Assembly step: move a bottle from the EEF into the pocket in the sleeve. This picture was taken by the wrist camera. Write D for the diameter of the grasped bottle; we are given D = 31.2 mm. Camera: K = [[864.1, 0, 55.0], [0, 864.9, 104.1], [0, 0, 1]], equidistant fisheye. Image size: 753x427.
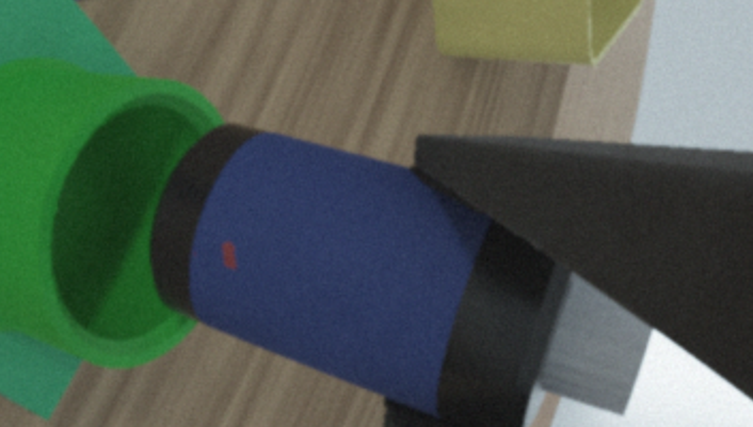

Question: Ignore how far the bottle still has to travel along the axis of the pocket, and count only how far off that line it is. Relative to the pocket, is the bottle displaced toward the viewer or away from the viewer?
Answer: Away from the viewer

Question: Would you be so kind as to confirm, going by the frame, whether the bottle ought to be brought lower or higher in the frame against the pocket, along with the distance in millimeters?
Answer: Lower, 4 mm

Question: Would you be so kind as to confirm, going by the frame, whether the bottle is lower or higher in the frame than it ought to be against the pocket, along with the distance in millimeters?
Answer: Higher, 4 mm

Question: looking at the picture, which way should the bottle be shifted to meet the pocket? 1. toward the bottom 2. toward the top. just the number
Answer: 1

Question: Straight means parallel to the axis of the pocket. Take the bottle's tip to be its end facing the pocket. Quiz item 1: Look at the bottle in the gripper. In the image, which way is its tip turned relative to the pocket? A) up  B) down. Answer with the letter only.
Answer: A

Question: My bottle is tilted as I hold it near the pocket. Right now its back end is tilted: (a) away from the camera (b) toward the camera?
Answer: a

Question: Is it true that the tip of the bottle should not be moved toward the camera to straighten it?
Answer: Yes

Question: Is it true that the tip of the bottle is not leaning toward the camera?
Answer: No
